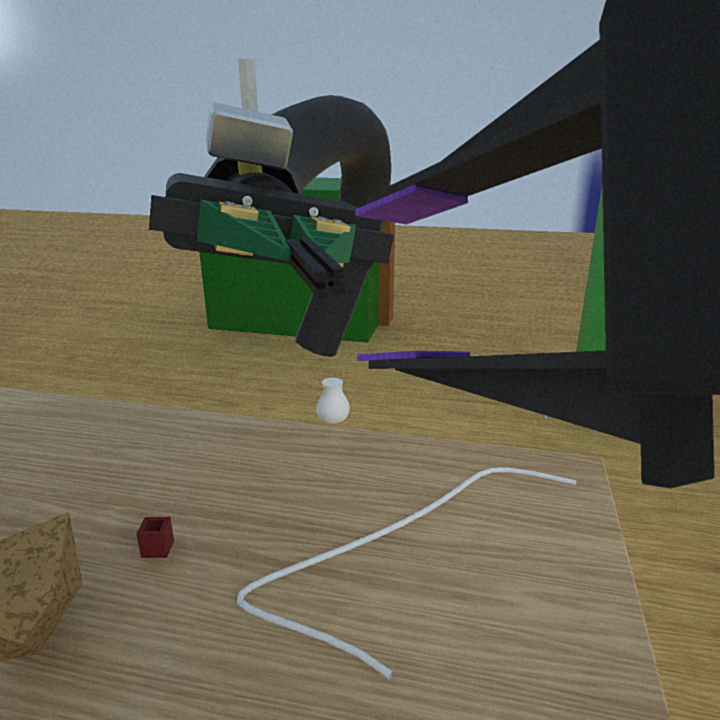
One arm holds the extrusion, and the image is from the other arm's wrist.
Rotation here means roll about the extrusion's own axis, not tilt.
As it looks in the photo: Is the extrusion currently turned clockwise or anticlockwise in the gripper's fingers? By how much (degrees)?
17° anticlockwise

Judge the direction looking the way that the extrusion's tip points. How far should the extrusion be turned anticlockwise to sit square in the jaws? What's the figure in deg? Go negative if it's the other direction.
+17

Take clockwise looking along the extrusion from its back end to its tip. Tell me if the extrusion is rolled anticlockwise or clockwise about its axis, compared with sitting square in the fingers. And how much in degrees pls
17° clockwise

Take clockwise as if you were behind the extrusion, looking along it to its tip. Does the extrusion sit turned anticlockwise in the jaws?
no
